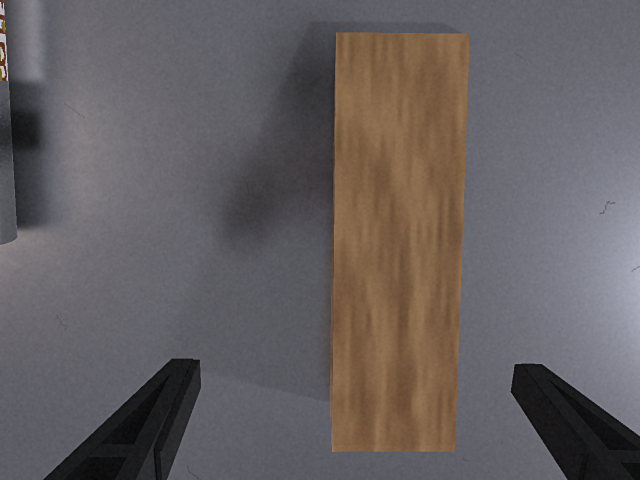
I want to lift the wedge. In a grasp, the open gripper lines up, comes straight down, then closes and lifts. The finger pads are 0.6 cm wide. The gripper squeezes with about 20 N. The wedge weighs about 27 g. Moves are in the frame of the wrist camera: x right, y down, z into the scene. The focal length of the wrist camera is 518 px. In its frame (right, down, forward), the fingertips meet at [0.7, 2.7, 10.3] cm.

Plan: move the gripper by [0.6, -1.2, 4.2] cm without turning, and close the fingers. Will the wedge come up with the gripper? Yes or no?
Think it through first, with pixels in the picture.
Open fingertips: [257, 291] and [479, 295]
Their height above the table: 0.4 cm
Way in: clear.
The fingers overlap it by 1.2 cm from their tips.
Width at the pads: 3.2 cm
Once gripped, the pads press on it head-on.
Weight: about 27 g
Center of mass: [392, 293], 0.2 cm horizontally from the middle of where it's gripped
The pads can hold that.
Answer: Yes
